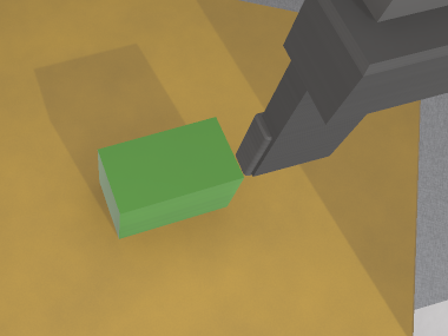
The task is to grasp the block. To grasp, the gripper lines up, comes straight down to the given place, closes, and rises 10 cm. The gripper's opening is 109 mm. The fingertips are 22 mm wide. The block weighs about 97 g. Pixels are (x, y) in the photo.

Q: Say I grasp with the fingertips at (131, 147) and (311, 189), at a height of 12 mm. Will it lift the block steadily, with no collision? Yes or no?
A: No
